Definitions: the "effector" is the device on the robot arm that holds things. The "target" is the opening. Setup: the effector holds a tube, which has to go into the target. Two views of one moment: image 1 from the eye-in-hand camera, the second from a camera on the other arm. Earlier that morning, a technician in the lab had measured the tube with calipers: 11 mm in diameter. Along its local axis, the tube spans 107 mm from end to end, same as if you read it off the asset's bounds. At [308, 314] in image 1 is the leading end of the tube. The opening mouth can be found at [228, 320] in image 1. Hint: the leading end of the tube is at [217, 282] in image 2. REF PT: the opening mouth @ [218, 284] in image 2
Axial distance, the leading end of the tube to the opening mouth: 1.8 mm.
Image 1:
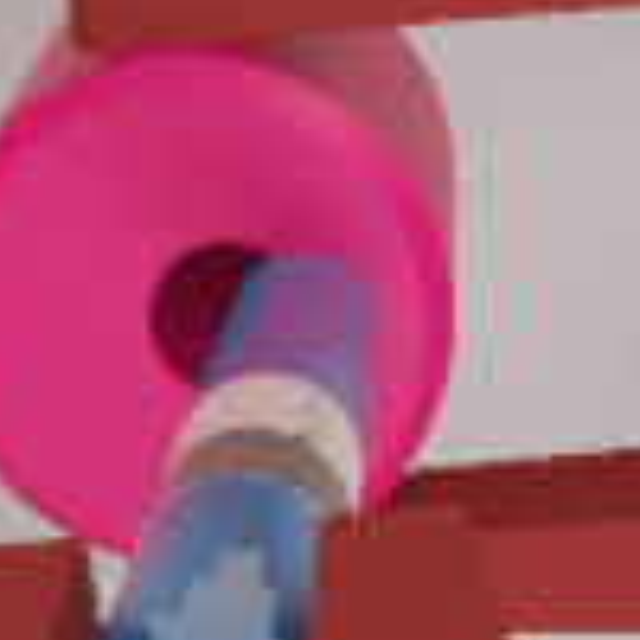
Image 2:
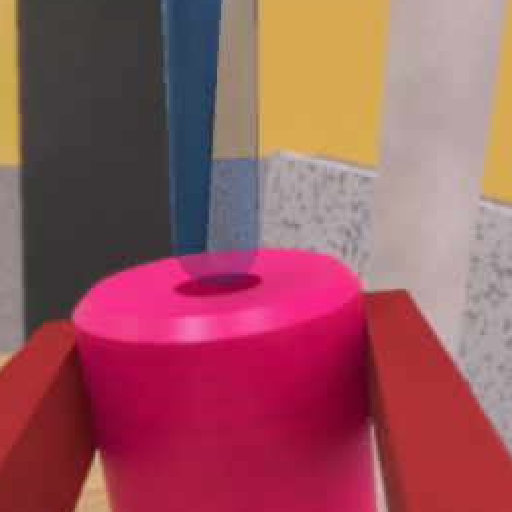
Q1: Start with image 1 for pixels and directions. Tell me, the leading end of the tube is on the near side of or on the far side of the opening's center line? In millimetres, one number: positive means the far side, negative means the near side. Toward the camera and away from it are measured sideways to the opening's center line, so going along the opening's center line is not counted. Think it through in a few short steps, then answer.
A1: Image 1: tip at [308, 314], opening at [228, 320]
Image 2: tip at [217, 282], opening at [218, 284]
Let g be the gap along the axis, d the offset away from image 1's camera, and s the offset to the right in image 1
s ≈ 5.9 mm
In image 1 it looks -2.1 mm out along the axis: 0.28 g + 0.96 d - 0.04 s = -2.1
In image 2 it looks 0.2 mm out along the axis: 0.97 g + 0.1 d - 0.23 s = 0.2
Solving: g = 1.9 mm, d = -2.5 mm
=> -2.5
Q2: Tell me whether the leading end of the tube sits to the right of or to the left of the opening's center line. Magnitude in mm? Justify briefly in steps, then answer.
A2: Tip at [308, 314], opening at [228, 320]
Gap along the axis ≈ 1.8 mm
Pushed straight in, it lands at [310, 307]
Its miss has a component of 76.9 px right
Scale that way ≈ 13.05 px/mm
Offset = 76.9 / 13.05 = 5.9 mm
=> Right, 5.9 mm
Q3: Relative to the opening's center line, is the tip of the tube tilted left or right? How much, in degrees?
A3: Right, 1 degree
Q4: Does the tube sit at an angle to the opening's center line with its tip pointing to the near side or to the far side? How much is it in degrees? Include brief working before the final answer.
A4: Tip at [308, 314]
50 mm back along its center line: [272, 454]
If it were straight, that would be at [272, 539]
The difference has a component of 81.4 px to the near side
At about 15.52 px/mm, that's 81.4 / 15.52 = 5.2 mm
Its back end leans asin(5.2 / 50) = 6° that way, so its tip points to the far side
=> Far side, 6 degrees
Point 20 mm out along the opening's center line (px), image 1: [209, 399]
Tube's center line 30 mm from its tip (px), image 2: [211, 36]
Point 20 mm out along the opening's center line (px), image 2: [198, 135]
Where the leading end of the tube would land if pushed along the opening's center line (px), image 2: [219, 296]
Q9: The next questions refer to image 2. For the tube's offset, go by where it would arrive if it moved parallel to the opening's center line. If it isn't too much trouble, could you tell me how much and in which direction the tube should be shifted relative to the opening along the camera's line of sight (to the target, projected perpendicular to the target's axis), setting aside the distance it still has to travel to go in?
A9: 6.4 mm away from the camera
